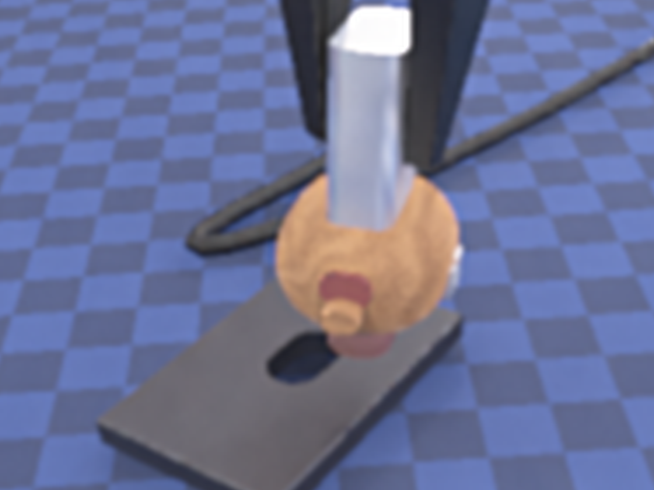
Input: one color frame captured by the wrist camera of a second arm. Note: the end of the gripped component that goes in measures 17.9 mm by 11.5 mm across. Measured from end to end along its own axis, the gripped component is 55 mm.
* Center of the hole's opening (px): [305, 356]
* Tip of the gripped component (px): [364, 334]
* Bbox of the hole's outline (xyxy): [265, 330, 344, 384]
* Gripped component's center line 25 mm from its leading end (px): [370, 208]
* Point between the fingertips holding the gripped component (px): [372, 151]
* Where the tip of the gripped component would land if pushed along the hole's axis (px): [366, 381]
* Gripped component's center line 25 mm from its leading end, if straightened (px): [360, 214]
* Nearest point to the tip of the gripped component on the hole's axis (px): [301, 310]
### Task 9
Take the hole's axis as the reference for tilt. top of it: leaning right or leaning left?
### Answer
right
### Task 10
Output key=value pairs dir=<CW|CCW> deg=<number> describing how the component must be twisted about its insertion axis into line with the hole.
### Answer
dir=CW deg=20.9
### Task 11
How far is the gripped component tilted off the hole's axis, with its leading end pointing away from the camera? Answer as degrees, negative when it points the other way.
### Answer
-5.2
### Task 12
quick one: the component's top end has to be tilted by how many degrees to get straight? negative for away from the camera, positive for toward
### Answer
+5.2°
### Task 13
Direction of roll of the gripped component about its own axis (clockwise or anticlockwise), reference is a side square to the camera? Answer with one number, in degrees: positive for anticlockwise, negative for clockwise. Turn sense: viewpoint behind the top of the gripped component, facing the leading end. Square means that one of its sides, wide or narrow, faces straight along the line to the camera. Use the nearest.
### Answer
-11.0
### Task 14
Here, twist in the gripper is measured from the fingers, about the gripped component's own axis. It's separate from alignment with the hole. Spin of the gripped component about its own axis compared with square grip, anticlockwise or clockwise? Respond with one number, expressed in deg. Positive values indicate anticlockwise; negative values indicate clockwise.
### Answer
20.9
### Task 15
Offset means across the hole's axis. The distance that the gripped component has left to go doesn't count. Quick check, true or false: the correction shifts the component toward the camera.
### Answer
False
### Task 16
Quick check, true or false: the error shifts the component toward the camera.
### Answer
True
